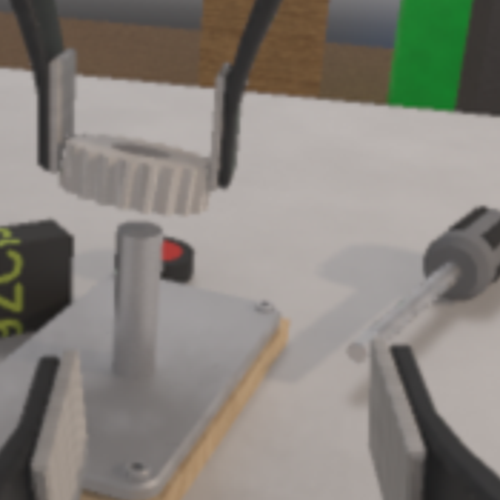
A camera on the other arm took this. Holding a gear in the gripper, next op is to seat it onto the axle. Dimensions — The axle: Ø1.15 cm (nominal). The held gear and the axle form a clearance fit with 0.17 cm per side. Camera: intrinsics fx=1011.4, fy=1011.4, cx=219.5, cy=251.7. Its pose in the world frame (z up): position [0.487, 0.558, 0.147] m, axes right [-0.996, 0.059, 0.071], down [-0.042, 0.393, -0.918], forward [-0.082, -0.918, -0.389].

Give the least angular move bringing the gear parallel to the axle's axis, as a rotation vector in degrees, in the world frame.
[-8, 7, 0]

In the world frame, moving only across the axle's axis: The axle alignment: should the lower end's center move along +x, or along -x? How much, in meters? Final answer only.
-x, 0.0019 m

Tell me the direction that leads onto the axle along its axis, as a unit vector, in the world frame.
[0.00, 0.00, -1.00]

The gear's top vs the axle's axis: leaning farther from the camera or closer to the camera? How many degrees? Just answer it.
Farther, 8°

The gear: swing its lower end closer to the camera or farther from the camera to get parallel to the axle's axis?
Farther

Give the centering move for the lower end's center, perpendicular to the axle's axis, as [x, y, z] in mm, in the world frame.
[-1.9, 0.4, 0.0]

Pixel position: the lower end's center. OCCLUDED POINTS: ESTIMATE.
x=133, y=195

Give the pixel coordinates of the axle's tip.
x=139, y=229

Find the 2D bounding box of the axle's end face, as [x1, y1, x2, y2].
[116, 220, 162, 238]

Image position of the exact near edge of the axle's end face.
x=139, y=238

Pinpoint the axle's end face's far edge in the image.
x=139, y=220

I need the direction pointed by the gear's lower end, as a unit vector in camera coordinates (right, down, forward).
[-0.19, 0.95, 0.24]

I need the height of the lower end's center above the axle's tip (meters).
0.0088 m

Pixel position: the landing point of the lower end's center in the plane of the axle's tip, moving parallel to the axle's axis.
x=132, y=228

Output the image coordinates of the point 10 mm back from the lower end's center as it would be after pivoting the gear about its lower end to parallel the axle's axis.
x=135, y=156
